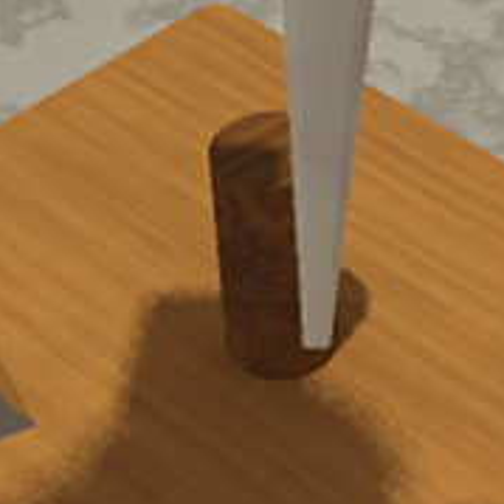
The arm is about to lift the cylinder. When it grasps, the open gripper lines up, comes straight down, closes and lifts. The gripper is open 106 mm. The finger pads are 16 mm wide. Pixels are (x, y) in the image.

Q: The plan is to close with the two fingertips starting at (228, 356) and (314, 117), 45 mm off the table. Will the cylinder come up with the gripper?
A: Yes
